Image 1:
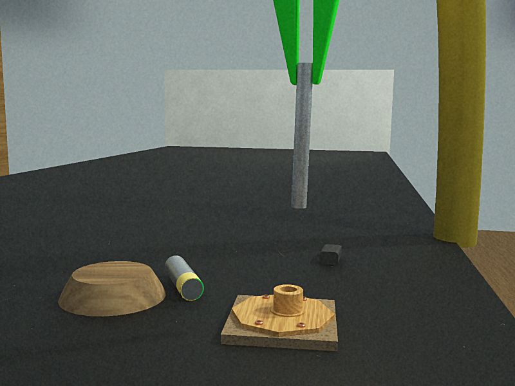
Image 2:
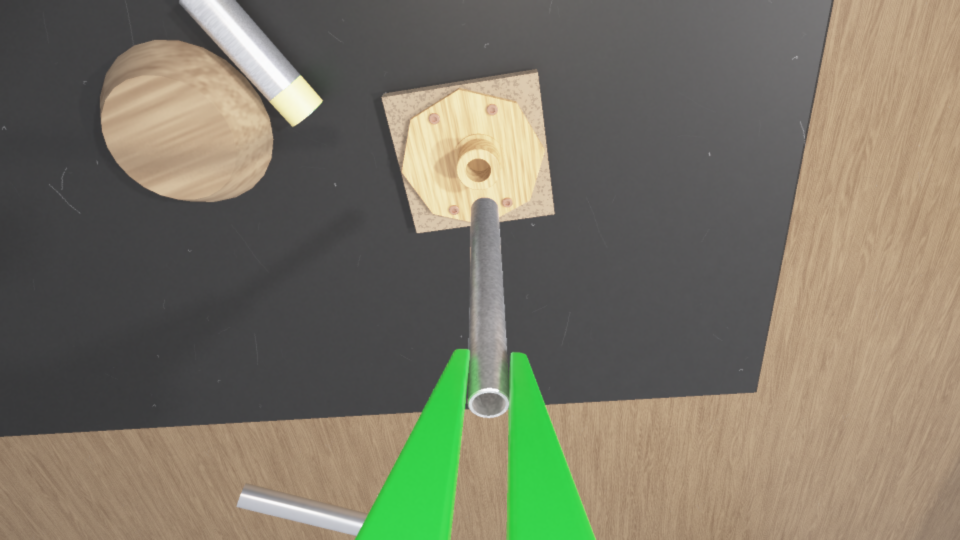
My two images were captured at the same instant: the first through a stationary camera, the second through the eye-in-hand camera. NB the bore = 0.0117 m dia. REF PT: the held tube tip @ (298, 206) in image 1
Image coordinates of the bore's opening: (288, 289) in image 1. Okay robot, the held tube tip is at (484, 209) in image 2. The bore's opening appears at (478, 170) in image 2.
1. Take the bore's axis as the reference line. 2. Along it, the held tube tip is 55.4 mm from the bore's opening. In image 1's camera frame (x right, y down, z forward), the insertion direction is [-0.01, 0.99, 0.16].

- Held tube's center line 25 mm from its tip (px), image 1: (300, 169)
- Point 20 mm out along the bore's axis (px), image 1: (289, 260)
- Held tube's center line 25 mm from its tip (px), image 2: (485, 246)
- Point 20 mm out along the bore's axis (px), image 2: (477, 189)
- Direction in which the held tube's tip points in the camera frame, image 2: [-0.02, -0.57, 0.82]
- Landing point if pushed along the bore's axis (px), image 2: (487, 153)
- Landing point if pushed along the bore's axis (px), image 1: (296, 285)

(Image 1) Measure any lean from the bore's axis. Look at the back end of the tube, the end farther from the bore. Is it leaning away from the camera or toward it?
Toward it

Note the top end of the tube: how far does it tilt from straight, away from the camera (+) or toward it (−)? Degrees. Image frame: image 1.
-3°

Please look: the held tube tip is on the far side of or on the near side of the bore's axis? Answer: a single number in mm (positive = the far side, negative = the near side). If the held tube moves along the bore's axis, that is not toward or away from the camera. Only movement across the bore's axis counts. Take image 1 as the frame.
7.4

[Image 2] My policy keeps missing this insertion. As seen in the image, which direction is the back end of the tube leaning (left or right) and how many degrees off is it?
Right, 2 degrees

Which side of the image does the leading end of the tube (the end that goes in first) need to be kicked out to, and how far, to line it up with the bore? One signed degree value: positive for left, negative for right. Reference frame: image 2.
-2°
